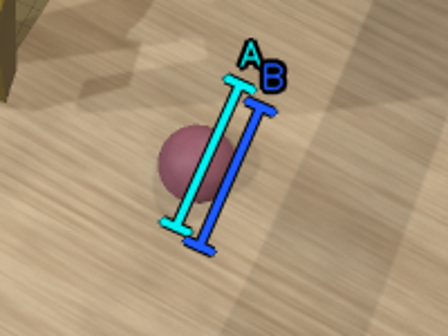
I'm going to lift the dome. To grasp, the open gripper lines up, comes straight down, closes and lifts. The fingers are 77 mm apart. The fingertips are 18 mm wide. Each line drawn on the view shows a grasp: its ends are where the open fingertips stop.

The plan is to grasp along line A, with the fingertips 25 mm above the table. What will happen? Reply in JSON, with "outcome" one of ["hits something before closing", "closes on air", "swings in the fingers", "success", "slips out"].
{"outcome": "closes on air"}
